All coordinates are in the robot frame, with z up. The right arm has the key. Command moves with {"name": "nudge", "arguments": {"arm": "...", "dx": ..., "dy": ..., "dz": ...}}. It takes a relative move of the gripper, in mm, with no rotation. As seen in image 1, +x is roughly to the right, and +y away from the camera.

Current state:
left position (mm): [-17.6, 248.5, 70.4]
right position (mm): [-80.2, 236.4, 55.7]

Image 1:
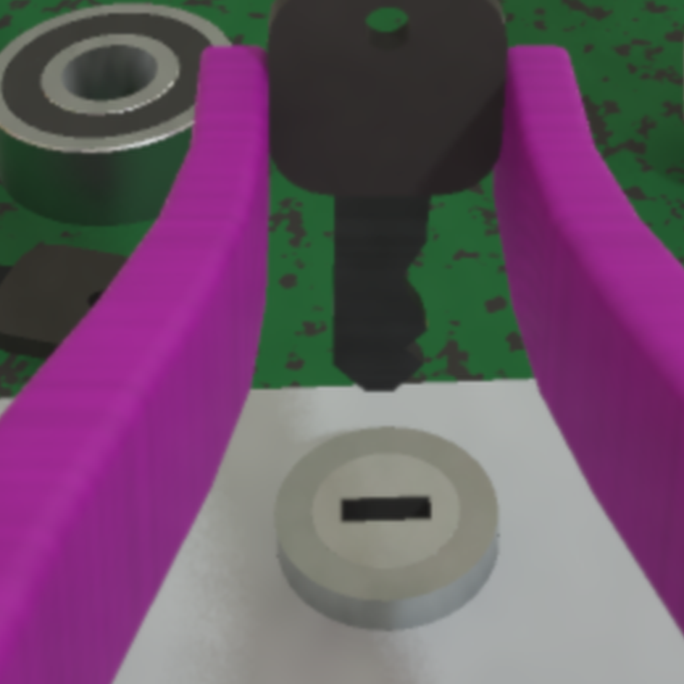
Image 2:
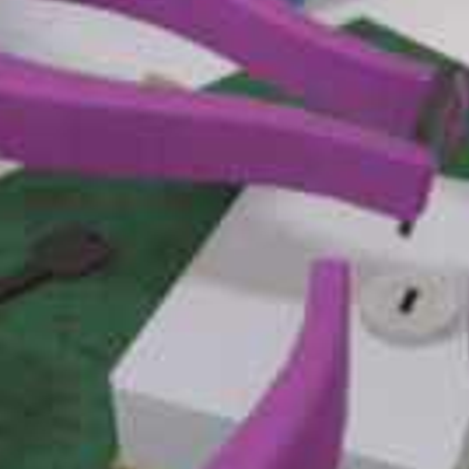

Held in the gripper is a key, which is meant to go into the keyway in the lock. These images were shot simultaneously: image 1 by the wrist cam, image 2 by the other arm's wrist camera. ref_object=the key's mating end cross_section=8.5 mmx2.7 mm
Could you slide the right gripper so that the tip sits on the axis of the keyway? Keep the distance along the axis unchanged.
{"name": "nudge", "arguments": {"arm": "right", "dx": -0.2, "dy": 1.9, "dz": 0.0}}
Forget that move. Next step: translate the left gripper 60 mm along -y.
{"name": "nudge", "arguments": {"arm": "left", "dx": 0.0, "dy": -60.0, "dz": 0.0}}
